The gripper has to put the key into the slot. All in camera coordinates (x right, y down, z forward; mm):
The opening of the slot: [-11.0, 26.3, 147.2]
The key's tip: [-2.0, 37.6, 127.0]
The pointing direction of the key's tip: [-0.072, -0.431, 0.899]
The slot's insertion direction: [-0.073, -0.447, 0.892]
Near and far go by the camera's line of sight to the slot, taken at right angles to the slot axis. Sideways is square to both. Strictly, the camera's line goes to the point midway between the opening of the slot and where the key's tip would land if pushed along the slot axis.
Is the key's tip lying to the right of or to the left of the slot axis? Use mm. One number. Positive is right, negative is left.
7

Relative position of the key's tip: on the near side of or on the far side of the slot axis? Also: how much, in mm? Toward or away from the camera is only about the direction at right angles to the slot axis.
1 mm to the far side

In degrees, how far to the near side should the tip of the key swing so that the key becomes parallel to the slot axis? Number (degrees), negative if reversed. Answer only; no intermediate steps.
1.0
